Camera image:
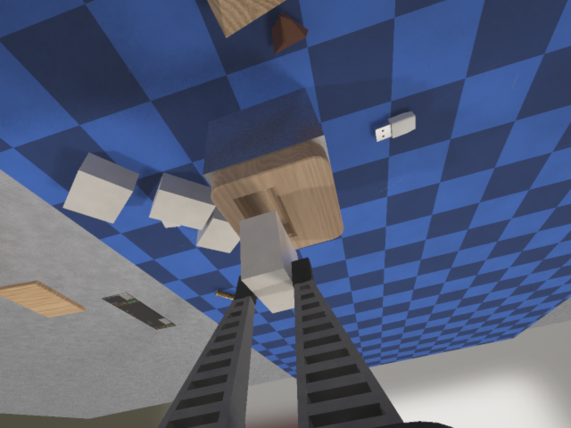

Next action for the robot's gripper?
It's lined up and straight, so slide it straight in.
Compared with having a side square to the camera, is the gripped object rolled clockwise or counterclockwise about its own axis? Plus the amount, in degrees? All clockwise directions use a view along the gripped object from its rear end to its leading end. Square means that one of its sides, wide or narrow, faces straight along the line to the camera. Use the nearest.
Counterclockwise, 14.7°
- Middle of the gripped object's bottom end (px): [270, 238]
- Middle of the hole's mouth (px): [268, 219]
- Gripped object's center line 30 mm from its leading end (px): [276, 283]
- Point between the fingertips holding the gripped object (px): [274, 270]
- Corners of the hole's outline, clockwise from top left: [237, 200], [272, 189], [294, 234], [264, 243]
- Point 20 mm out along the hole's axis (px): [271, 245]
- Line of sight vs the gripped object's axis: 53.5°
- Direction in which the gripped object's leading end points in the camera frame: [-0.13, -0.74, 0.66]
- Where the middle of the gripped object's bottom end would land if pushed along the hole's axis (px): [268, 219]
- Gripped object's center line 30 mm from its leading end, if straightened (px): [276, 283]
